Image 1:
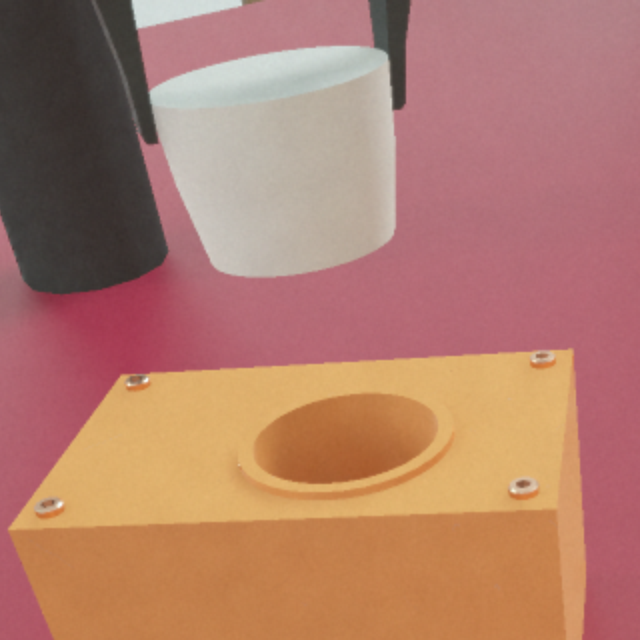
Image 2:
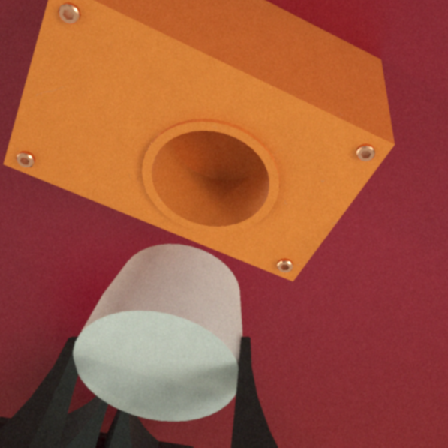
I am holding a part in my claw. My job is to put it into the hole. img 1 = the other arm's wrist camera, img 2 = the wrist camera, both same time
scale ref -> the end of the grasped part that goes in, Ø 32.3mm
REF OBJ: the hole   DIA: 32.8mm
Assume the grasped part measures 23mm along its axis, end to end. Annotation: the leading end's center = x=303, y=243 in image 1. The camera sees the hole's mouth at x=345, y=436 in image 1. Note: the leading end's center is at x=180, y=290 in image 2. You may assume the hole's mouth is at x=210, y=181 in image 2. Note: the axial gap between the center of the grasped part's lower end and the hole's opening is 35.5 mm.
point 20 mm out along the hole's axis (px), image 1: x=323, y=325
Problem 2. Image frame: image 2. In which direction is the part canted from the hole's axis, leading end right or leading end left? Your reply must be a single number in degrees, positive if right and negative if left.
1
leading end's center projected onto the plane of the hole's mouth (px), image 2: x=205, y=198
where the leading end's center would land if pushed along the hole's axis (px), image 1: x=344, y=452
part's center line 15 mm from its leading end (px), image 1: x=280, y=137
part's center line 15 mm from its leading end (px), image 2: x=165, y=339
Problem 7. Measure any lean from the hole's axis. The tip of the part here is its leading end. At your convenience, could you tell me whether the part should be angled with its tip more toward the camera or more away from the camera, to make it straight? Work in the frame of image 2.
Toward
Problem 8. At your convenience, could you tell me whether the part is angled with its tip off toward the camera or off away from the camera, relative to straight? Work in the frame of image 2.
Away
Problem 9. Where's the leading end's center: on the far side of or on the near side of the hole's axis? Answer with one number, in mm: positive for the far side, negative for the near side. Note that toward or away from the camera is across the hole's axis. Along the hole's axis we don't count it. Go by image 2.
6
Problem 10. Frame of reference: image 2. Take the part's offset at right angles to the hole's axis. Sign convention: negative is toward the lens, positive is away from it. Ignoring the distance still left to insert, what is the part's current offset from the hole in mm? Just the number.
6
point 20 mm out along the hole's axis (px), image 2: x=197, y=228
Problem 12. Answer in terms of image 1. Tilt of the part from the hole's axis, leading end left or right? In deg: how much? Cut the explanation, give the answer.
1° right
